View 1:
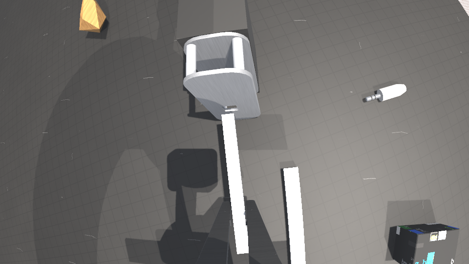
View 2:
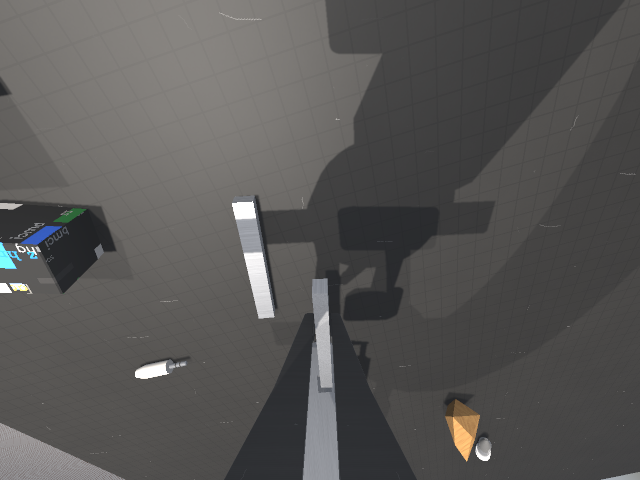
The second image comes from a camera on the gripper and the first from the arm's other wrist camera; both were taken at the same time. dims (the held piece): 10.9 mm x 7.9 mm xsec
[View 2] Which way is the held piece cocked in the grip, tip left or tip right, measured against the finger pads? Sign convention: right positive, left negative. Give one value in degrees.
3
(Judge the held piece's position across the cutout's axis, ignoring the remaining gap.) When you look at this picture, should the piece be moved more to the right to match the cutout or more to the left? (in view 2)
left
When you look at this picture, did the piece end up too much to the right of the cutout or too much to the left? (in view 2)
right
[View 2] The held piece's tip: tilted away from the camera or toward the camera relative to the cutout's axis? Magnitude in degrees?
0 degrees
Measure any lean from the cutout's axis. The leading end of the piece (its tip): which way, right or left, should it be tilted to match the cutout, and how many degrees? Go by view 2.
Left, 3°
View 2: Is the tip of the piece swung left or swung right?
It's swung right.
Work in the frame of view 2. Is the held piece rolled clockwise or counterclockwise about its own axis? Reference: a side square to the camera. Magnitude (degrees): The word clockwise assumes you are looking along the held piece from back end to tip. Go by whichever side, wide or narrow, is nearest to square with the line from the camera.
4 degrees clockwise
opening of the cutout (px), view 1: [230, 108]
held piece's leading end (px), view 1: [228, 116]
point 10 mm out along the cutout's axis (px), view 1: [231, 123]
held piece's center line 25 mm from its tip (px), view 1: [232, 153]
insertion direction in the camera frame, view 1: [-0.06, -0.98, 0.17]
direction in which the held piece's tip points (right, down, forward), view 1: [-0.11, -0.98, 0.18]
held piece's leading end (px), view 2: [326, 379]
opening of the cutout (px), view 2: [324, 383]
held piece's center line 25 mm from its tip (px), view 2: [325, 358]
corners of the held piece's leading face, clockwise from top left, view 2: [321, 372], [332, 371], [332, 387], [320, 387]
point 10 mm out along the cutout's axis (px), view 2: [324, 375]
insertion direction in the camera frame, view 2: [0.00, 0.84, 0.55]
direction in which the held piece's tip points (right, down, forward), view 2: [0.05, 0.83, 0.55]
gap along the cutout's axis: 5.1 mm
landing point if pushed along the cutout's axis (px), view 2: [326, 383]
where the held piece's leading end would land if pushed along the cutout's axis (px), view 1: [227, 108]
